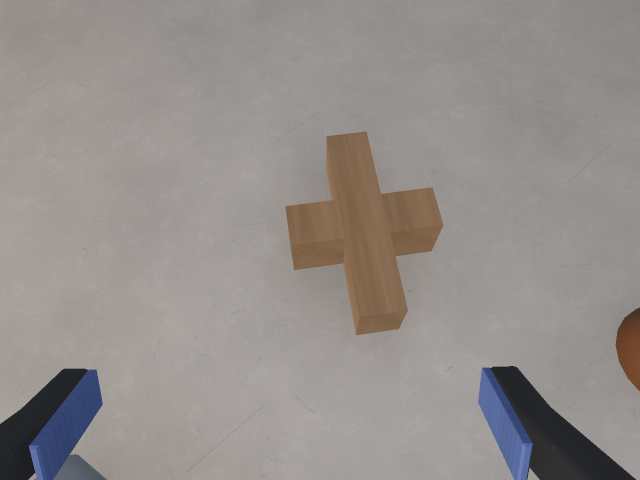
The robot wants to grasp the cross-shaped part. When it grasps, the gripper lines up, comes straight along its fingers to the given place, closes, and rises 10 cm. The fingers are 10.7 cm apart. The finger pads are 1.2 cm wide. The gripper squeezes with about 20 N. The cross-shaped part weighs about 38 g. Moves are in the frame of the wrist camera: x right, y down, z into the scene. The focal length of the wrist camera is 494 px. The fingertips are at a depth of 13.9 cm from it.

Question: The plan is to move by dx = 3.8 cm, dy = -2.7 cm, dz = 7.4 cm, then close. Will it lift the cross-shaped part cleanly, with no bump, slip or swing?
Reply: Yes

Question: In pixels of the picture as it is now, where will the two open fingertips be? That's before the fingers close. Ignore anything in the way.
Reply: [265, 273] and [513, 271]

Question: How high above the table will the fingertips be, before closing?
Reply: 1.0 cm

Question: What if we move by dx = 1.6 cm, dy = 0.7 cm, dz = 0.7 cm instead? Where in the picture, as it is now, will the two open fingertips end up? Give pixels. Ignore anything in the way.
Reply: [164, 404] and [526, 403]

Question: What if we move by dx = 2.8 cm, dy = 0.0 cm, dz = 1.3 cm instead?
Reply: [210, 373] and [557, 372]
